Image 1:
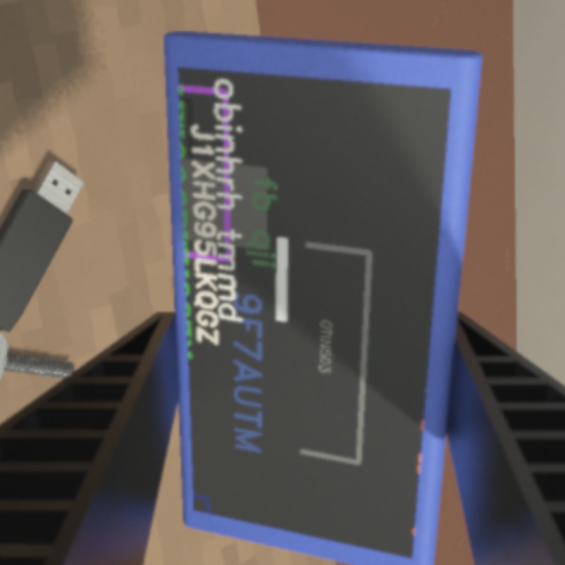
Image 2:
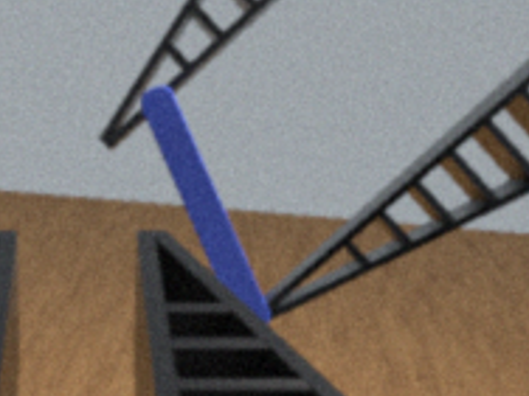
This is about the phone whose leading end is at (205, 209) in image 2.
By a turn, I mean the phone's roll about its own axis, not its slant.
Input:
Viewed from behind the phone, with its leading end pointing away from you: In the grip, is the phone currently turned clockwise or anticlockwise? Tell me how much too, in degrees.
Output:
Anticlockwise, 18.3°
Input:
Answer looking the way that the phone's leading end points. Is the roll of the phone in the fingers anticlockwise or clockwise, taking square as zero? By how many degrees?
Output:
Anticlockwise, 18.3°
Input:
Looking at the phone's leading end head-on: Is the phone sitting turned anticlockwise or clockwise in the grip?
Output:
Clockwise
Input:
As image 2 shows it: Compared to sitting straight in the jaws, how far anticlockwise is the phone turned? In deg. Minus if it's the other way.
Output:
-18.3
